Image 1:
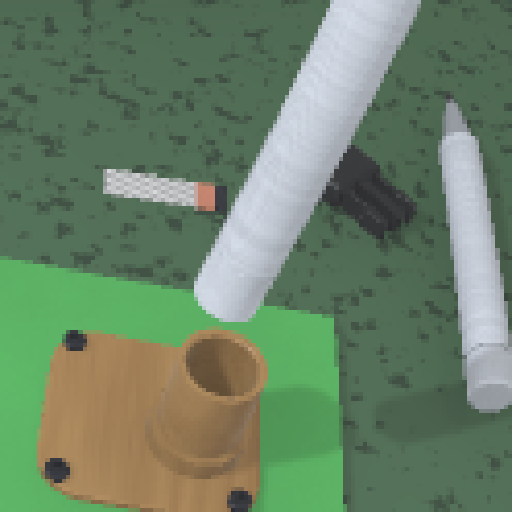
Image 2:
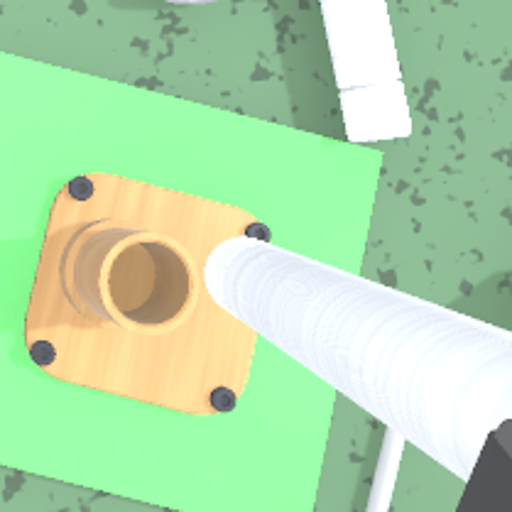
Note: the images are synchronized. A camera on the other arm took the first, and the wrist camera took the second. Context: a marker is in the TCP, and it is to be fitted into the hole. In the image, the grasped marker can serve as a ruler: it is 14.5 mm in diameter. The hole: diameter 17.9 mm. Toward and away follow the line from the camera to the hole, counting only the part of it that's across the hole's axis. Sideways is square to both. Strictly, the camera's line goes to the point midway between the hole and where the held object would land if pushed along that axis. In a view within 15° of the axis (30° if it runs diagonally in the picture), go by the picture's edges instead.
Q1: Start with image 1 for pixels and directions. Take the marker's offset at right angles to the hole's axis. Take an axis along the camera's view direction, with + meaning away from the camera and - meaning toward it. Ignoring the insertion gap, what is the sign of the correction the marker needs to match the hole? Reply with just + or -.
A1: +
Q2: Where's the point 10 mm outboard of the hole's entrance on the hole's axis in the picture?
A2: (234, 337)
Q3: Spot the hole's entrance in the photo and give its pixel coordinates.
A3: (223, 364)
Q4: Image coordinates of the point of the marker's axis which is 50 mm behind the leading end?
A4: (320, 115)
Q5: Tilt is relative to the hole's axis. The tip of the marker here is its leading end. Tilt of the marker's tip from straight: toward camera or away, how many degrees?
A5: Toward, 7°
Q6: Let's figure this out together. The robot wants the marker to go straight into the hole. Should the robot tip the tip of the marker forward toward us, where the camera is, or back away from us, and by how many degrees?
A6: Back away from us, 7 degrees.
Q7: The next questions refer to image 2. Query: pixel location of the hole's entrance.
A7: (149, 283)
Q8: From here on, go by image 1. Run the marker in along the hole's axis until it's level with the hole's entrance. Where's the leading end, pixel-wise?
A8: (193, 380)
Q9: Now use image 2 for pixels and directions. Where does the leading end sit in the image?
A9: (243, 274)
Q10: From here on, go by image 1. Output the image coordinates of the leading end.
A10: (223, 301)
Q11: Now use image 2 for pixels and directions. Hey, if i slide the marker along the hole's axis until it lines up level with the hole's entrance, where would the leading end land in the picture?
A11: (187, 263)
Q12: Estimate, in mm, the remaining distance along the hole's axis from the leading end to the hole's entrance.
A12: 27.7 mm
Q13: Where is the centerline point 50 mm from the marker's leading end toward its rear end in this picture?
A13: (343, 327)
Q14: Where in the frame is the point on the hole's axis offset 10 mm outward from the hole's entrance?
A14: (165, 288)
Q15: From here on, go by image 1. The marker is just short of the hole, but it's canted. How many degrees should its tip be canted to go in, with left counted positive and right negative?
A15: -7°
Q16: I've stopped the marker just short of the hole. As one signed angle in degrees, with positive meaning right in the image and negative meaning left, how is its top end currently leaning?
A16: 7°
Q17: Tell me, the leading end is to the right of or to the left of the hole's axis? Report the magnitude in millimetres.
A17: Left, 5.3 mm
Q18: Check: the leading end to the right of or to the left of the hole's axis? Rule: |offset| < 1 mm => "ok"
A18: Left
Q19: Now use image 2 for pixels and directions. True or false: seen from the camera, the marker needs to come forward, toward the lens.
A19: True
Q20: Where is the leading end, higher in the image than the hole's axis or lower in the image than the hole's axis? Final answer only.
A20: Higher
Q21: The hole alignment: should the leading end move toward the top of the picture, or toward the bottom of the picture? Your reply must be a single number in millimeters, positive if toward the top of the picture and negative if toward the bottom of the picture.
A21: -6.4
